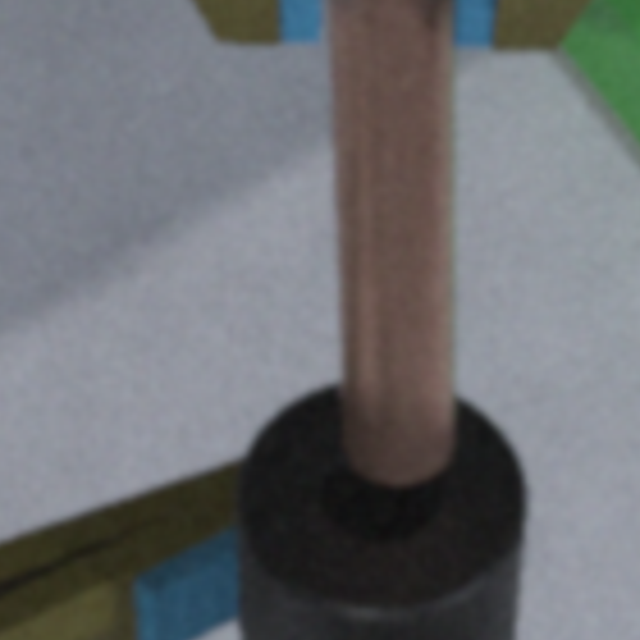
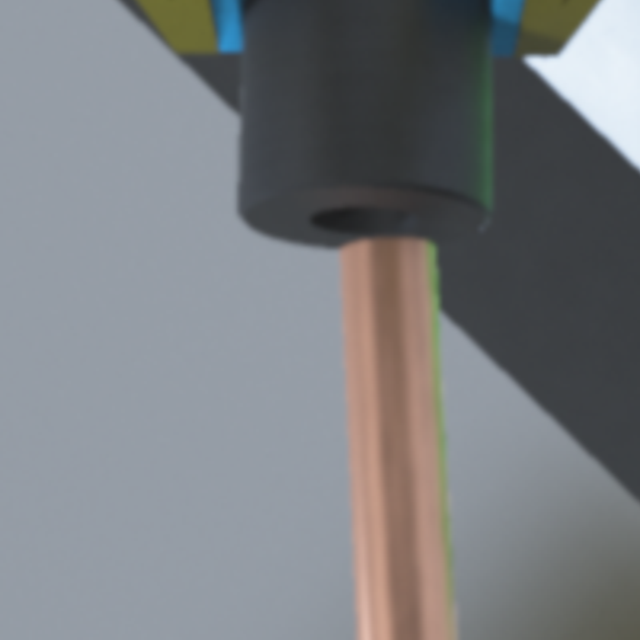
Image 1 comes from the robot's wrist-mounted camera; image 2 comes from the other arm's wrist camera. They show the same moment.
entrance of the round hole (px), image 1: [381, 490]
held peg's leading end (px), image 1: [398, 440]
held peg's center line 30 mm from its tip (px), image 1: [392, 63]
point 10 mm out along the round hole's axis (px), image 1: [384, 385]
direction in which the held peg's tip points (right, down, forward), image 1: [0.02, 0.68, 0.73]
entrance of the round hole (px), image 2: [363, 220]
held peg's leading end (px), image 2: [387, 249]
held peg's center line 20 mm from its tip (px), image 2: [403, 556]
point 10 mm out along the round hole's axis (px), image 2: [361, 372]
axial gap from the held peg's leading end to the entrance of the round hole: 1.4 mm
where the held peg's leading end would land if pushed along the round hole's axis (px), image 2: [387, 229]
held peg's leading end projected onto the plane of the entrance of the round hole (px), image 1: [398, 454]

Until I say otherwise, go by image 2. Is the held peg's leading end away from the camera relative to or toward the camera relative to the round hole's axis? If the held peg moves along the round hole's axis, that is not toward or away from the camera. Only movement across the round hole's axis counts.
away

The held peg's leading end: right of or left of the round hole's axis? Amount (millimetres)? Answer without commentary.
right, 1.6 mm

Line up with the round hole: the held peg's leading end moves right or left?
left

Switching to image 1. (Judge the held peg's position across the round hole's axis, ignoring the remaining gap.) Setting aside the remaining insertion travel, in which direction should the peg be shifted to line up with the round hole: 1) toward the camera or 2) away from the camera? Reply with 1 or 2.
1
